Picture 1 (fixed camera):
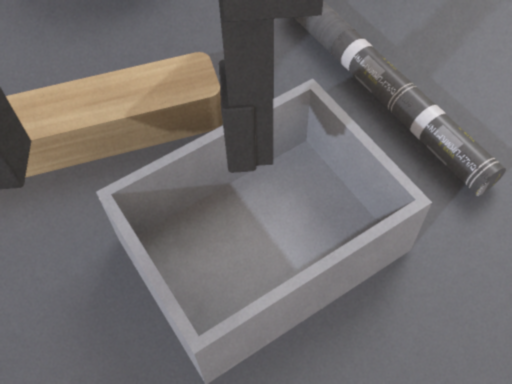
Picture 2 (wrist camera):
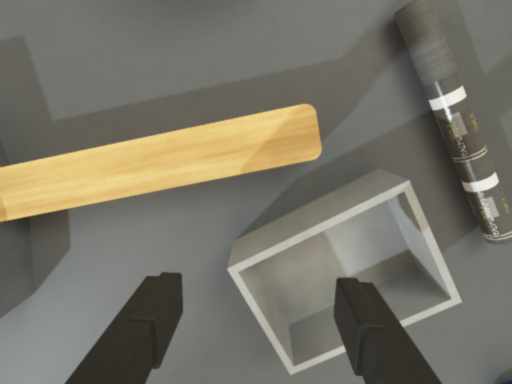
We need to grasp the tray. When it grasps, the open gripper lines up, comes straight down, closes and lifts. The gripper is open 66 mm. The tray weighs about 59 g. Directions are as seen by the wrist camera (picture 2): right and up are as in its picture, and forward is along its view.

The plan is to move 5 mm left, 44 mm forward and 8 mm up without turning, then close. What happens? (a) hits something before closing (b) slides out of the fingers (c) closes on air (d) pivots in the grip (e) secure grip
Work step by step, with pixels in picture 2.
Open fingertips: (192, 253) and (305, 256)
Their height above the table: 15 mm
Way in: clear.
The fingers overlap it by 23 mm from their tips.
Width at the pads: 19 mm
Once gripped, the pads press on it about 20° from head-on.
Weight: about 59 g
Center of mass: (334, 264), 53 mm horizontally from the middle of where it's gripped
The pads can hold that.
Answer: e

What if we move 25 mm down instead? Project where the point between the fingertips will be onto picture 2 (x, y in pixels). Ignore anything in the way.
(258, 353)

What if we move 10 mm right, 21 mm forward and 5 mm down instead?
(277, 290)

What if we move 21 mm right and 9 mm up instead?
(307, 274)

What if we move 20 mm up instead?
(258, 249)

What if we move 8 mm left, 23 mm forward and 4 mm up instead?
(242, 272)

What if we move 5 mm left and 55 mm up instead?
(247, 168)
